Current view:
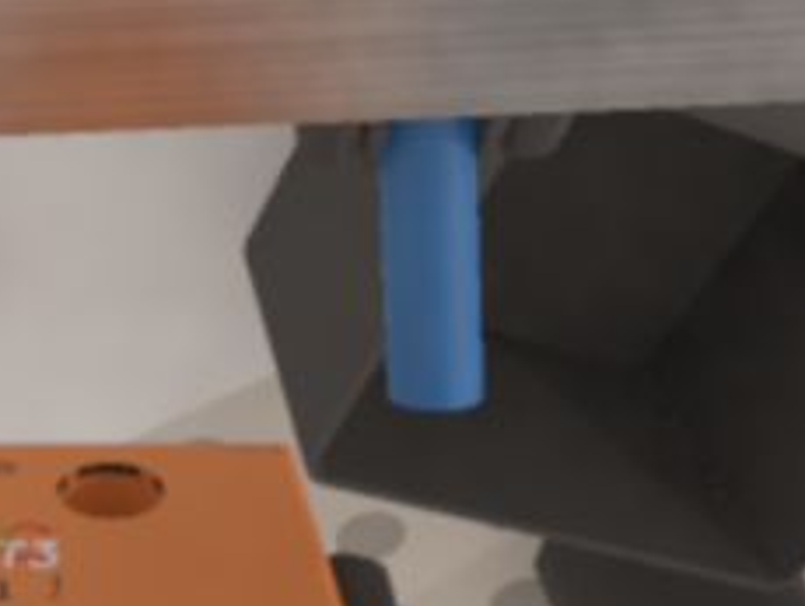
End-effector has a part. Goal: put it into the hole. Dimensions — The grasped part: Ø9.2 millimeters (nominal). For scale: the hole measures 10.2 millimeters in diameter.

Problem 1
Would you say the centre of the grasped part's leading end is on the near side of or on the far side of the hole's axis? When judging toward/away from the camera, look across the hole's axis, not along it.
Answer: Far side
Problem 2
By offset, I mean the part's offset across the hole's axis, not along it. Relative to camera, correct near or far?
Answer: Near
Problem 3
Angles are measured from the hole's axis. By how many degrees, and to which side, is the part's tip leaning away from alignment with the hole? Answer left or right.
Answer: 5 degrees, right
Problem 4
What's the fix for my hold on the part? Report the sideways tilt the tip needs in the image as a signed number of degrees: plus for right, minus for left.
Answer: -5°
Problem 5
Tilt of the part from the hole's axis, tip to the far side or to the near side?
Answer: Near side
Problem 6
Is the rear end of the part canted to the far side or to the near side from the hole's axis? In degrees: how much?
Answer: Far side, 8°
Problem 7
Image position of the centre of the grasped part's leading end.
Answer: (434, 395)
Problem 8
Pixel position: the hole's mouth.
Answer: (110, 489)
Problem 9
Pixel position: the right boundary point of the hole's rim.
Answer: (164, 494)
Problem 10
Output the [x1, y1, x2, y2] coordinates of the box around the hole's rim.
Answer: [56, 462, 164, 519]
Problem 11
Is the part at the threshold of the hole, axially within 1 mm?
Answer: No
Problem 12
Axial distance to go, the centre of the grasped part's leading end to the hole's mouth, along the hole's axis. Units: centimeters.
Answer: 0.43 cm
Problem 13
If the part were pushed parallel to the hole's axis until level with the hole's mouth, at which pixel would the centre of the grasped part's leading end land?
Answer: (431, 433)
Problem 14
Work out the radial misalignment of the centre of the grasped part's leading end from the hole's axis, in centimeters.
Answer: 3.51 cm
